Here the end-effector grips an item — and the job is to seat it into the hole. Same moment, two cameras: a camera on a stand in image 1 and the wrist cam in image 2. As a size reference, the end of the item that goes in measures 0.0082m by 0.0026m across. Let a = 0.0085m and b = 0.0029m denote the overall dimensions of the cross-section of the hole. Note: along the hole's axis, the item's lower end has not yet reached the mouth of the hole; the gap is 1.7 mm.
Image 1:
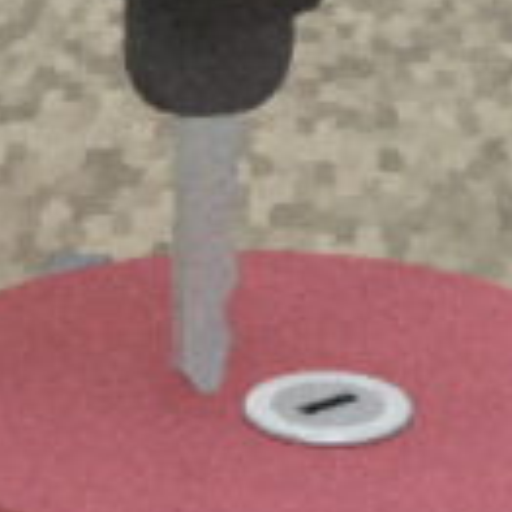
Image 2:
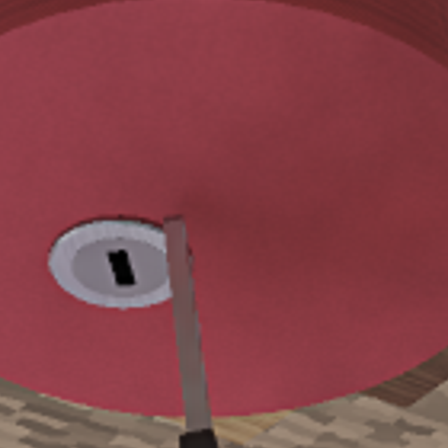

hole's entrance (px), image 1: (327, 404)
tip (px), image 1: (203, 389)
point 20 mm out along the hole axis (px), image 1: (332, 248)
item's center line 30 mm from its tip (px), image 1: (208, 142)
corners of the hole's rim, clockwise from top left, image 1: (292, 408), (347, 392), (362, 399), (307, 416)
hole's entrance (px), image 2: (121, 268)
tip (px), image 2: (174, 220)
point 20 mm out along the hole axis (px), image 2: (111, 386)
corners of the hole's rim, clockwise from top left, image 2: (106, 251), (126, 249), (136, 284), (117, 286)
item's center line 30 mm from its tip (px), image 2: (199, 421)
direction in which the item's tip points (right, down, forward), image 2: [-0.22, -0.79, 0.57]
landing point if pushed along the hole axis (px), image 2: (175, 211)
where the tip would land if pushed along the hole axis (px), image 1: (203, 402)
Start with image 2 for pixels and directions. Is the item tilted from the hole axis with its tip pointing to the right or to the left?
left
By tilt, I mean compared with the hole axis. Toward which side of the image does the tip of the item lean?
Left
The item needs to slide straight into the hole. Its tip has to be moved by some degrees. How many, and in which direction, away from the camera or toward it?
5 degrees, away from the camera.
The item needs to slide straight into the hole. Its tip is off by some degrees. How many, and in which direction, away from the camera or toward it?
5 degrees, toward the camera.
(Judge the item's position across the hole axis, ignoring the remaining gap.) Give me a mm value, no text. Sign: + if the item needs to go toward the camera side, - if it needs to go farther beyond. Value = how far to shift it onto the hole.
-13.5
